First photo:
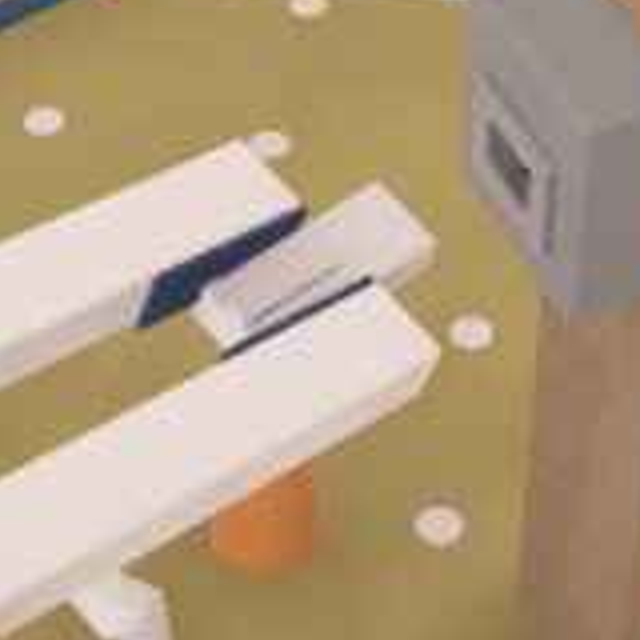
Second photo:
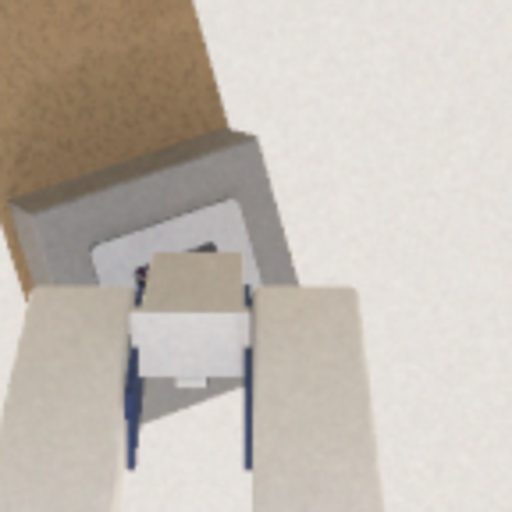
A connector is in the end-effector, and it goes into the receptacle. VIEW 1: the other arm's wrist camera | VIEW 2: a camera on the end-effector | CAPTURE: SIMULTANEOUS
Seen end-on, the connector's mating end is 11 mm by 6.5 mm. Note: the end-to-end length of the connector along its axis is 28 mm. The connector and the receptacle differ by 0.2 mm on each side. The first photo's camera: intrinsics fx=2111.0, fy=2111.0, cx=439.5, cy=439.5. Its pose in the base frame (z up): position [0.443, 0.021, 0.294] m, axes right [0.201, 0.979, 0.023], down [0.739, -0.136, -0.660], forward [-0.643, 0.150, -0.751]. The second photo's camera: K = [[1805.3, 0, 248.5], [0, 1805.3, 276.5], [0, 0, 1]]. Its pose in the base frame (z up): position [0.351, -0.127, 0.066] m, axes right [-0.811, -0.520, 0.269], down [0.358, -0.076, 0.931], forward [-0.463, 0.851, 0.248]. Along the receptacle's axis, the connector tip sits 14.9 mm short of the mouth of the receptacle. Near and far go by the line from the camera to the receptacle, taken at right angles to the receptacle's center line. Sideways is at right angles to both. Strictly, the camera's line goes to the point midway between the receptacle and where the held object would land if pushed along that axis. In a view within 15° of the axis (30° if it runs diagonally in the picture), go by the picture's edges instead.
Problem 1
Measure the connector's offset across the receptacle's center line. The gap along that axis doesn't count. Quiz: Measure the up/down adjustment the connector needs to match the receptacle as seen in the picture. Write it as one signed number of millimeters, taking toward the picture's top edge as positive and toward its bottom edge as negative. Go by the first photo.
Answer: +3.3 mm
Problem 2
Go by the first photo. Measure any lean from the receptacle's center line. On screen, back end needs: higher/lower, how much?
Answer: Higher, 14°
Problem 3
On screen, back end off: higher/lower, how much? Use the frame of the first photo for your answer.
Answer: Lower, 14°
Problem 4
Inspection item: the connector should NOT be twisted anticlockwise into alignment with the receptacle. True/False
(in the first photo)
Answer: False
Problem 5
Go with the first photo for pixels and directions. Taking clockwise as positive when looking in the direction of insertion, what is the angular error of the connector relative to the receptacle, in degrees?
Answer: 16°
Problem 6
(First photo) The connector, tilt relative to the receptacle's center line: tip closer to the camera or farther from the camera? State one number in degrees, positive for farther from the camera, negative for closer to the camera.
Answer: +14
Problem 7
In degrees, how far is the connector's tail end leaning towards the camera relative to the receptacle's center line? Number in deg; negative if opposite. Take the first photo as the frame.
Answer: +14
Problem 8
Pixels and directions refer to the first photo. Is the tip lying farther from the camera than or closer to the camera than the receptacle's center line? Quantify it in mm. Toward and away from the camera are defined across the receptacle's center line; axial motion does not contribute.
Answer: 1.4 mm farther
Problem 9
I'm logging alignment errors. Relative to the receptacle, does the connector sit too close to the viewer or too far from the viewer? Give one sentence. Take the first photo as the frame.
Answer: It sits too far from the viewer.
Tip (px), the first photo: (402, 224)
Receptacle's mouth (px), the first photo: (507, 165)
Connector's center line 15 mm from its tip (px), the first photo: (310, 283)
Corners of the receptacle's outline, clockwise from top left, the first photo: (488, 115), (530, 172), (526, 214), (486, 158)
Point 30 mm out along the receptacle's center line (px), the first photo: (282, 231)
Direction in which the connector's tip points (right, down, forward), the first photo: [0.72, -0.52, 0.47]
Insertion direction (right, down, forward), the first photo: [0.91, -0.30, 0.29]
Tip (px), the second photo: (198, 278)
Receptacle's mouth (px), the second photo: (181, 280)
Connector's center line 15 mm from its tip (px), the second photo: (194, 312)
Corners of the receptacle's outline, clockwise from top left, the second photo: (131, 269), (214, 240), (229, 290), (147, 320)
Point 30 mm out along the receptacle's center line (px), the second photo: (256, 323)
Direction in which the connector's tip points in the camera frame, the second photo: [0.00, -0.25, 0.97]
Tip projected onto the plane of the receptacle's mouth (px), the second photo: (163, 259)
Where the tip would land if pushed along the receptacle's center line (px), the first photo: (511, 191)
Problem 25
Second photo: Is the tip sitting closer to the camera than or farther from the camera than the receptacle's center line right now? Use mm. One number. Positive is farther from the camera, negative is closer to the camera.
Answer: -3.3
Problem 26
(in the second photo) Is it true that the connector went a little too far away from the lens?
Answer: No
